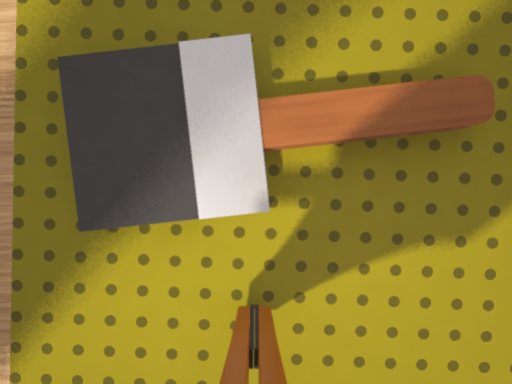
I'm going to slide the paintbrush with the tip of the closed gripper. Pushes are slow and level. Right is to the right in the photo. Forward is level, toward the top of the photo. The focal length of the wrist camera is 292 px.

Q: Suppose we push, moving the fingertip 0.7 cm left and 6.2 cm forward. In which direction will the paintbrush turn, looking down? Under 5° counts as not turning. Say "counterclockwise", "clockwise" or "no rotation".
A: no rotation
